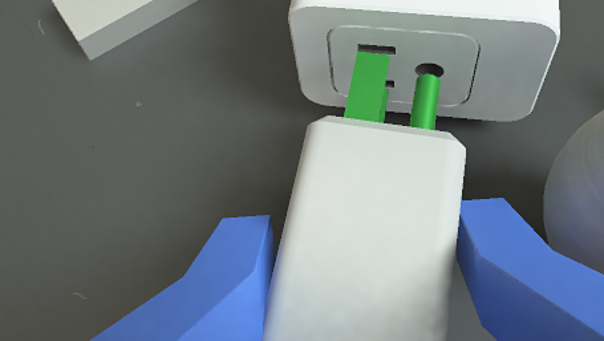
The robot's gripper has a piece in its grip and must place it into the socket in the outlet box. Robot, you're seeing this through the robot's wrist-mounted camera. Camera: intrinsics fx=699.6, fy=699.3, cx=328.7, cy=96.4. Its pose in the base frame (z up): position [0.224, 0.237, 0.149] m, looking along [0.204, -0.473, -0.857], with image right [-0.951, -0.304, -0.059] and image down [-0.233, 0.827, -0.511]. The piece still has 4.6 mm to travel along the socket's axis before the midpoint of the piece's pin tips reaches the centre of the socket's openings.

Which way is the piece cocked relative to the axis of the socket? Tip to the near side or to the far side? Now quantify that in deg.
0°

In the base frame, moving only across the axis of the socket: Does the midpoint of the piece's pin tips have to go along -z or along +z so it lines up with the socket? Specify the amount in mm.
4.6 mm -z

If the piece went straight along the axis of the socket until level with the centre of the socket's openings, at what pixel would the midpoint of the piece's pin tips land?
(401, 56)

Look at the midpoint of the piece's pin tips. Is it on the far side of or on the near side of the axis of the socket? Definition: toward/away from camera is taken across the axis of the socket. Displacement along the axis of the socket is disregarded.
near side

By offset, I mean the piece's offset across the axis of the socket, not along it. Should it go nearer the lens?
No

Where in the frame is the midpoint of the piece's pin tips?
(399, 75)

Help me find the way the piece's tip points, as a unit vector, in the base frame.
[0.12, -0.99, 0.01]

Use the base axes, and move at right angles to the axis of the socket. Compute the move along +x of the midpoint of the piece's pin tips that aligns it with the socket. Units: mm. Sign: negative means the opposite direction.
-0.1

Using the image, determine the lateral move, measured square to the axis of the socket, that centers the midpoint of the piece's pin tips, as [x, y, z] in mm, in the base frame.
[-0.1, 0.0, -4.6]

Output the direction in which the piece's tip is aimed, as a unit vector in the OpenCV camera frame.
[0.19, -0.85, 0.49]

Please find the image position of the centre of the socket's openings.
(401, 68)

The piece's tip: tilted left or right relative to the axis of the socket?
right

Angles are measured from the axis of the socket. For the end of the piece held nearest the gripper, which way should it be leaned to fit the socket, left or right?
right
